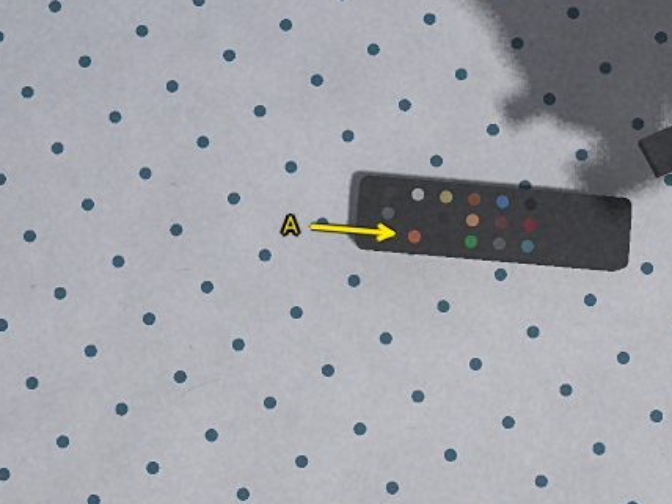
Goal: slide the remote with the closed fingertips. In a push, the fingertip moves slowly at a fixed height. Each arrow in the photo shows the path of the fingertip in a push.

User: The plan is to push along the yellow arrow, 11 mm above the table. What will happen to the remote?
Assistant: It slides along with almost no turn.
